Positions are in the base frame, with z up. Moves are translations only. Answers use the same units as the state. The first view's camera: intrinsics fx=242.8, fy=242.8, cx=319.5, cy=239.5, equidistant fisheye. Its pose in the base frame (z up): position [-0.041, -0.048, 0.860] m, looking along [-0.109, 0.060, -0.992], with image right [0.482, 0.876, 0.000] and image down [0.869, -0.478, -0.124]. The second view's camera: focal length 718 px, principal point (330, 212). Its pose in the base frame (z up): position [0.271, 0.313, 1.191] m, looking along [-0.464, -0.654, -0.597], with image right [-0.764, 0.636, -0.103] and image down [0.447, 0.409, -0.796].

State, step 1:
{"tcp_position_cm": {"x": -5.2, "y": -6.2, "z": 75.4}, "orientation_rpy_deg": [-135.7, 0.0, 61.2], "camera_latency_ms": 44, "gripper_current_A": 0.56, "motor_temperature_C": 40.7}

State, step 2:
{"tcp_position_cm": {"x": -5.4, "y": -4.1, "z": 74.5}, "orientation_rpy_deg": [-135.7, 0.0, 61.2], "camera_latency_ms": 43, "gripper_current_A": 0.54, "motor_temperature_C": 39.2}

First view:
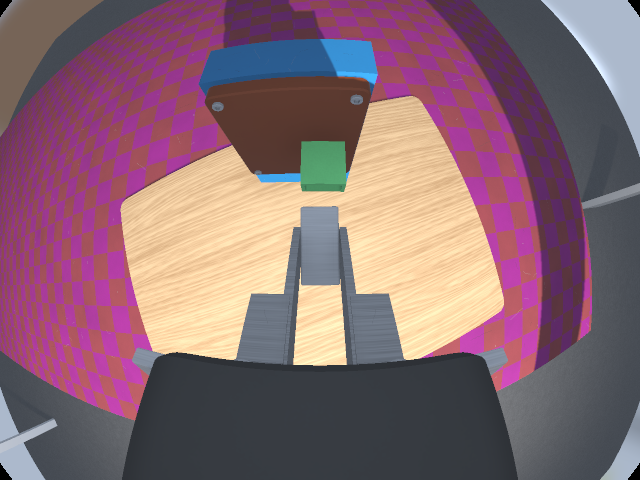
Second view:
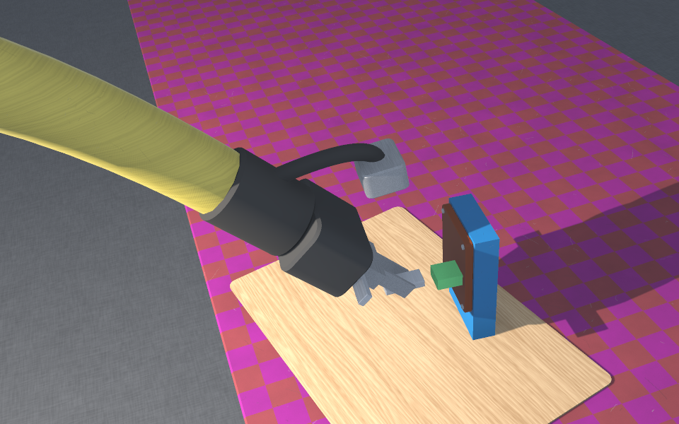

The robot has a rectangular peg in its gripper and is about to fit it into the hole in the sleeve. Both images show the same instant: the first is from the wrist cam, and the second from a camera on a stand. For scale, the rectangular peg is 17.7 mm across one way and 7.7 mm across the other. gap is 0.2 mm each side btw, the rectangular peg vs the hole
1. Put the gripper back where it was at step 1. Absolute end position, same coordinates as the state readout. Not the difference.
{"x": -5.2, "y": -6.2, "z": 75.4}
